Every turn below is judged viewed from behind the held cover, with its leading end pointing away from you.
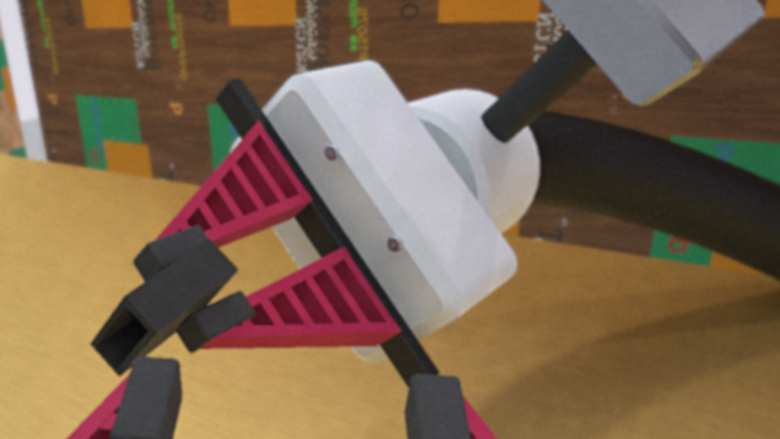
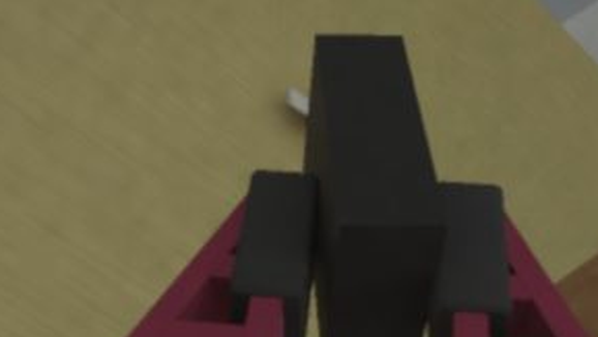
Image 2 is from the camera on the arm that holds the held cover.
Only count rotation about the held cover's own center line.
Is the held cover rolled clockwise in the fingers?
Yes

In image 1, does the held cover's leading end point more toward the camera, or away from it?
Toward

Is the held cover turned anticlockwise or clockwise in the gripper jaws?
Clockwise
